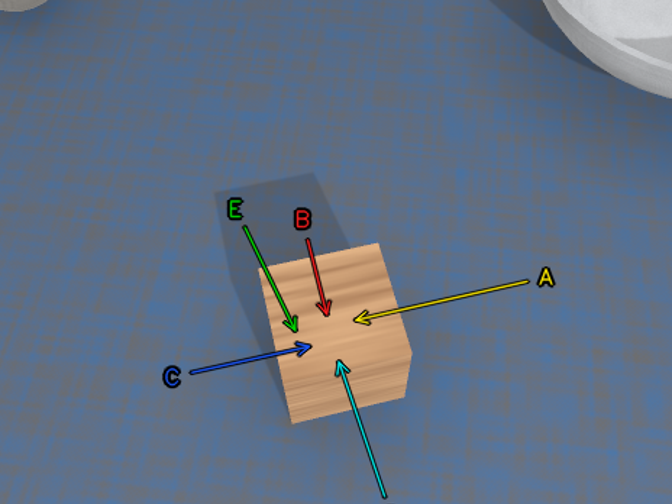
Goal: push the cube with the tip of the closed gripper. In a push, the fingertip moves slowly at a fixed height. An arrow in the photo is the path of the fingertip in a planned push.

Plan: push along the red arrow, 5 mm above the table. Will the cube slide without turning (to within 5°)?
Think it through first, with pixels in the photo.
The push goes from [307, 239] to [326, 314].
In the photo, it goes mostly down.
The center of mass is at [334, 335]. Projected to the push's height, it's at [334, 352].
The push's line passes through the center of mass.
Pushing down, through the center of mass, slides it with almost no turn.
Answer: Yes.
